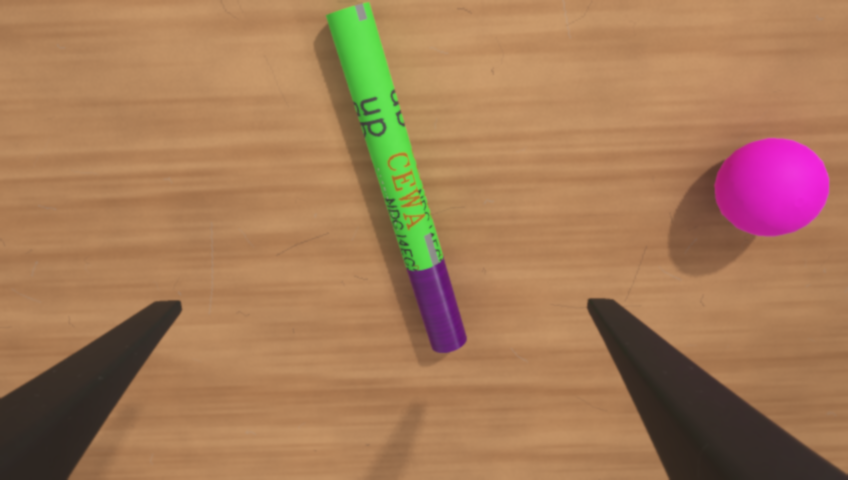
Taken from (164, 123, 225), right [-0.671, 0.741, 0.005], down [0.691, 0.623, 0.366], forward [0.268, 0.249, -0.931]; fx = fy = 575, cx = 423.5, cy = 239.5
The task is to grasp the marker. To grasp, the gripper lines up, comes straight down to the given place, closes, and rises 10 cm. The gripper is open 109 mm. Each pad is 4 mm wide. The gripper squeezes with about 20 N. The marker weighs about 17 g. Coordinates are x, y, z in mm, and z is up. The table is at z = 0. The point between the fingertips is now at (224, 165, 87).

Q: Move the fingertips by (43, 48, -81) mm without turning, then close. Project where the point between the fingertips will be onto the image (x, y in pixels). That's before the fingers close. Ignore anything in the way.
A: (414, 346)

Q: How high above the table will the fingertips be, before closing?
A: 6 mm

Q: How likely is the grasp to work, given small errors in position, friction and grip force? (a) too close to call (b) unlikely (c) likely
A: b

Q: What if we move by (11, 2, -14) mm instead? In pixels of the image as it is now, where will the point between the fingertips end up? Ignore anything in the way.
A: (369, 310)

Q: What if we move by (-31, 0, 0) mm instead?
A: (463, 225)

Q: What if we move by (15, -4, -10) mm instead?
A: (342, 314)

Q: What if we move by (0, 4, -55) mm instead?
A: (401, 239)

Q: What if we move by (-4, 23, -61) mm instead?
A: (447, 256)

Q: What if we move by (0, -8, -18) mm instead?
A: (367, 259)

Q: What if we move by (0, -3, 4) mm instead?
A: (375, 305)

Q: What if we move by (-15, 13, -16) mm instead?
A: (454, 273)
